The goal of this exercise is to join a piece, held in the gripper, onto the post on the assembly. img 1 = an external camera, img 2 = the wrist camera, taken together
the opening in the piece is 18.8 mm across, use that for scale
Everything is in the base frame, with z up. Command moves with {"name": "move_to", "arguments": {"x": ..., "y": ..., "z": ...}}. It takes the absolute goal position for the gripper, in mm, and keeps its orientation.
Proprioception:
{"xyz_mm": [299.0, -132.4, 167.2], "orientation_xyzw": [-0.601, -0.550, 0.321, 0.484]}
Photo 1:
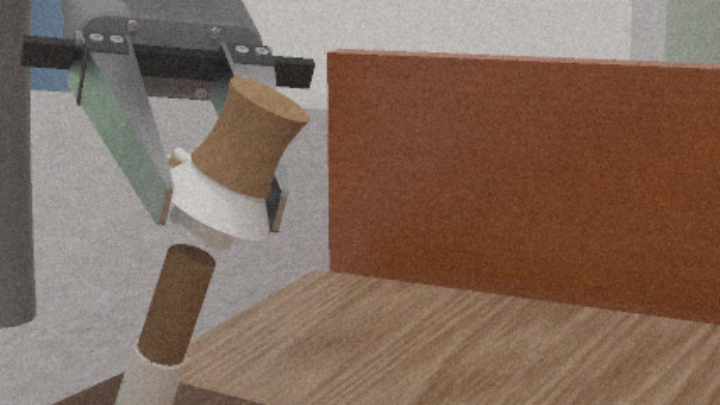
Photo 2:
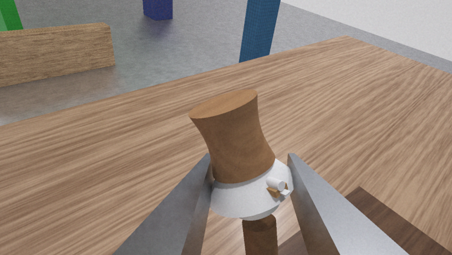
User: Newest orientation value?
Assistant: [-0.601, -0.550, 0.321, 0.484]
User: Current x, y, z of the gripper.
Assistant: [299.0, -132.4, 167.2]
